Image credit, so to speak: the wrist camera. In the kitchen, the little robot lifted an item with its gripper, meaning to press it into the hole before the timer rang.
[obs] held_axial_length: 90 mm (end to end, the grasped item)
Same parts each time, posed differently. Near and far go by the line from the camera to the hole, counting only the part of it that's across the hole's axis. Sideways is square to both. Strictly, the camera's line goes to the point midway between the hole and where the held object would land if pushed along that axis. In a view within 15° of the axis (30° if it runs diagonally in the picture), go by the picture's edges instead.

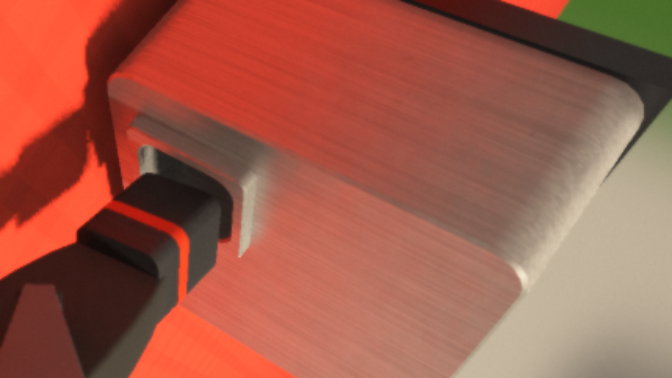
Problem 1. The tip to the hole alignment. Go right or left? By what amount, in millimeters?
left, 2.3 mm

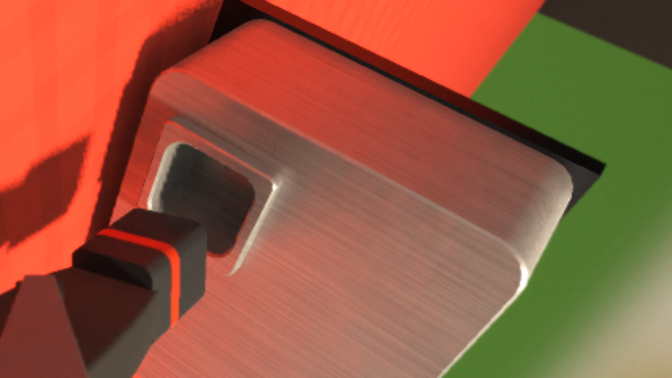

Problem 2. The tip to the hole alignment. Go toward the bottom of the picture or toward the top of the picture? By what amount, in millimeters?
up, 4.1 mm

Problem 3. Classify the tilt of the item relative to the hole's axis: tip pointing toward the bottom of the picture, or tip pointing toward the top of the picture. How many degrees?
down, 1°

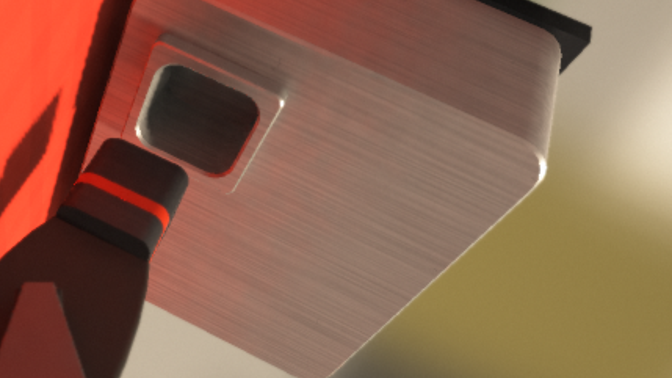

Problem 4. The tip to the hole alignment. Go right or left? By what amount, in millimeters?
right, 3.6 mm

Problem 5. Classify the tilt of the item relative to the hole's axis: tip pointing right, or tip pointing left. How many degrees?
0°

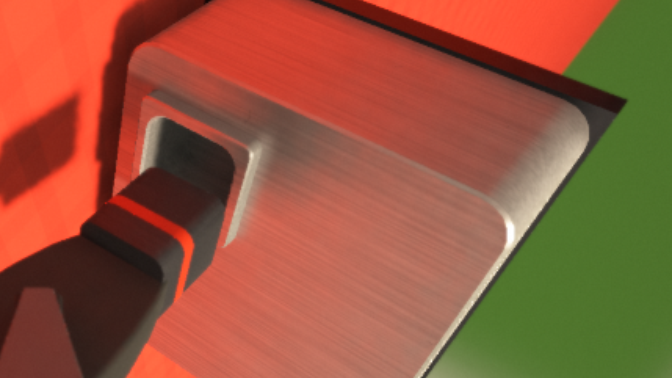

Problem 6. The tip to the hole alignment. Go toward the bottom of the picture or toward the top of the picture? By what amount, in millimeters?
up, 6.1 mm

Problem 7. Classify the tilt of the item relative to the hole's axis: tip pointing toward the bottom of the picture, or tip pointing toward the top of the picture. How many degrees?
up, 3°

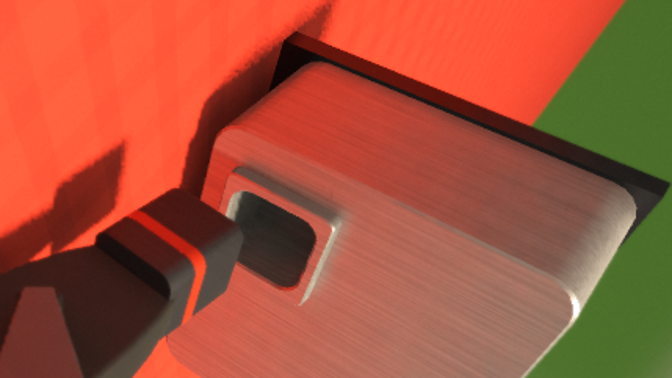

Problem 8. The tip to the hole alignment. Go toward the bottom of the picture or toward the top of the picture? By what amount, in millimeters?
down, 9.6 mm

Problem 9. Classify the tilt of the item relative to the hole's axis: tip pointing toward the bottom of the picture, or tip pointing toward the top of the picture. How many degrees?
down, 6°
